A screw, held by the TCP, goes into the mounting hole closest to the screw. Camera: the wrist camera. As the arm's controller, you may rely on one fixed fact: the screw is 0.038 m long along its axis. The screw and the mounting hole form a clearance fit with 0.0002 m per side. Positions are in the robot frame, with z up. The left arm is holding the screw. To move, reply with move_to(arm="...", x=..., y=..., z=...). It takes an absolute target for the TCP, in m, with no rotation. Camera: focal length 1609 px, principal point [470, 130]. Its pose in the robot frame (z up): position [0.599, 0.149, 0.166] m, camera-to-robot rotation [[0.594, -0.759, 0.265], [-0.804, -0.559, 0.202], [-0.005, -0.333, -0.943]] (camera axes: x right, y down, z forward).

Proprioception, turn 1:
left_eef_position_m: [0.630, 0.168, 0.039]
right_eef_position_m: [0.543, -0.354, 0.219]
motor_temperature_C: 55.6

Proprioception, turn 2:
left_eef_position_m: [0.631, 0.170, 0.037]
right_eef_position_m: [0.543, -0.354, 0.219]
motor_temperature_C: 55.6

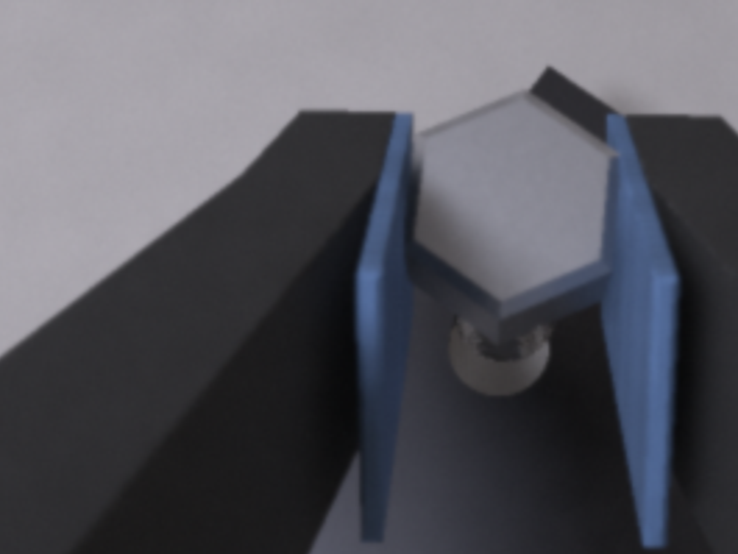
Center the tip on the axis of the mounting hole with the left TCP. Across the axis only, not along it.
move_to(arm="left", x=0.630, y=0.170, z=0.037)
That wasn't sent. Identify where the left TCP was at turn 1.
[0.630, 0.168, 0.039]
